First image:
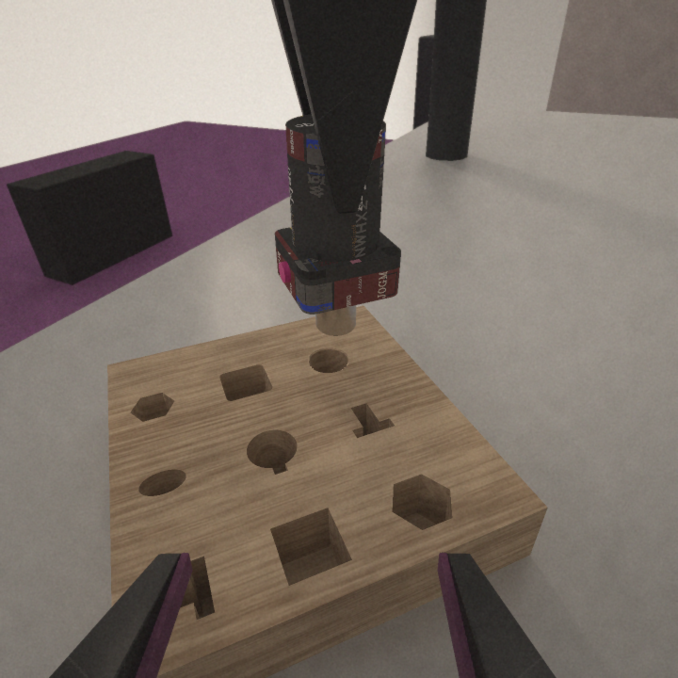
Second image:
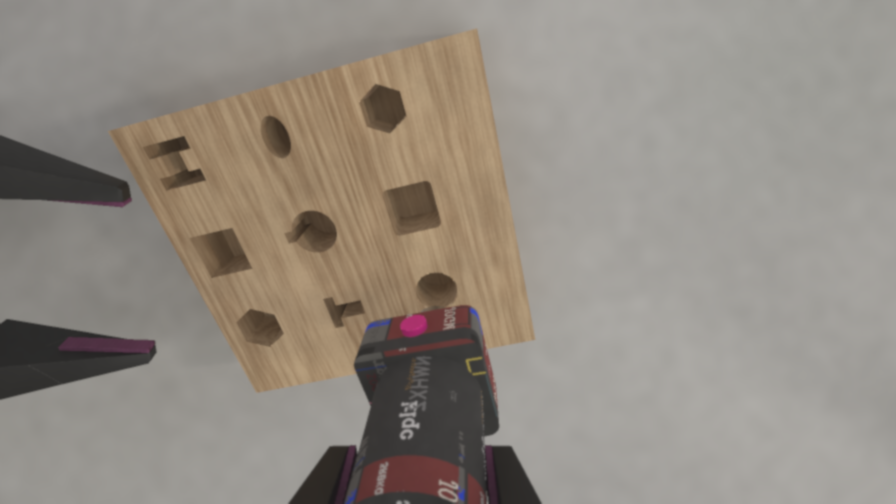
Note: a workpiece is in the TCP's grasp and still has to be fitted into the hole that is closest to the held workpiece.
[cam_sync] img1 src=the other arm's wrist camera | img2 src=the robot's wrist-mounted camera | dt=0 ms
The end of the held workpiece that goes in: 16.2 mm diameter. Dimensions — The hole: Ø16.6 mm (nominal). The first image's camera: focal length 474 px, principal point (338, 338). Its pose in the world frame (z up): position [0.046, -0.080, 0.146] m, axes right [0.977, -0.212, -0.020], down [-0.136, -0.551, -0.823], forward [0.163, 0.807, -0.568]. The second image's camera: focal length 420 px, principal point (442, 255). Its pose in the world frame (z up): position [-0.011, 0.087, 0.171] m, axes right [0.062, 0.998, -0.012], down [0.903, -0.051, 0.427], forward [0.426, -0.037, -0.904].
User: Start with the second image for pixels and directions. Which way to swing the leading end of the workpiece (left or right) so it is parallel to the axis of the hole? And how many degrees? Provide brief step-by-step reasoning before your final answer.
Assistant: Leading end at (437, 323)
50 mm back along its center line: (424, 435)
If it were straight, that would be at (432, 433)
The difference has a component of 8.0 px left
At about 3.84 px/mm, that's 8.0 / 3.84 = 2.1 mm
Its back end leans asin(2.1 / 50) = 2° that way, so its leading end points right
Answer: left, 2°
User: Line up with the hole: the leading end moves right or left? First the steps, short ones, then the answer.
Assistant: Leading end at (437, 323), hole at (436, 291)
Gap along the axis ≈ 16.9 mm
Pushed straight in, it lands at (438, 299)
Its miss has a component of 2.2 px right
Scale that way ≈ 2.49 px/mm
Offset = 2.2 / 2.49 = 0.9 mm
Answer: left
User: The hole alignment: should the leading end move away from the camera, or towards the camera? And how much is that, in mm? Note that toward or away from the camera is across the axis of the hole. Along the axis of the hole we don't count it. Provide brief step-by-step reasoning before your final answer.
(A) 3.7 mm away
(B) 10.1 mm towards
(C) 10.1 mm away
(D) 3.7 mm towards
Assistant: The second image: leading end at (437, 323), hole at (436, 291)
The first image: leading end at (335, 324), hole at (328, 360)
Let g be the gap along the axis, d the offset away from the second image's camera, and s the offset to the right in the second image
s ≈ 0.9 mm
In the second image it looks 11.6 mm out along the axis: 0.5 g + 0.86 d = 11.6
In the first image it looks 14.2 mm out along the axis: 0.8 g + 0.04 d + 0.6 s = 14.2
Solving: g = 16.9 mm, d = 3.7 mm
Answer: D
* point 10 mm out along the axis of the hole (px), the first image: (327, 340)
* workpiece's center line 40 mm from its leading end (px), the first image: (335, 232)
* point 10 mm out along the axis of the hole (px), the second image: (435, 304)
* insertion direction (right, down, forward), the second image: [0.01, -0.43, 0.90]
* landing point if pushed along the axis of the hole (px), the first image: (336, 358)
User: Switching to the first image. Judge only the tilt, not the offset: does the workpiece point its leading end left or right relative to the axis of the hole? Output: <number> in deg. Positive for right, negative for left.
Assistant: -1
